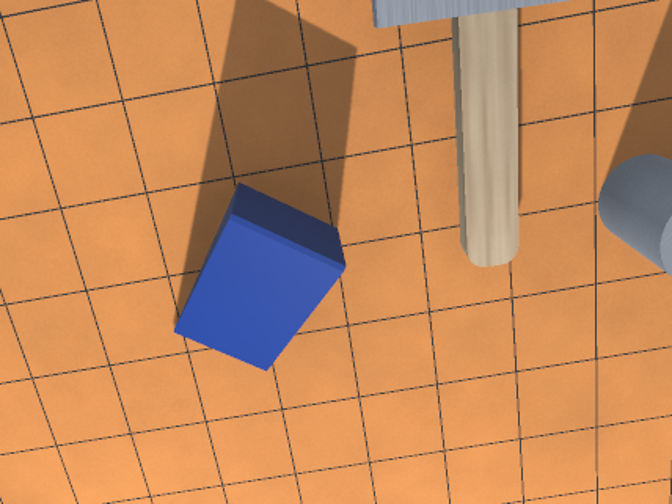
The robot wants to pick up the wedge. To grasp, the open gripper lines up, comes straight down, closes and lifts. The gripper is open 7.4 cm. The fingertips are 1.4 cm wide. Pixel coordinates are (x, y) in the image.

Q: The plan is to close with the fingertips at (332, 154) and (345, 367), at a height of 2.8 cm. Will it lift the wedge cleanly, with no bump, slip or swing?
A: No
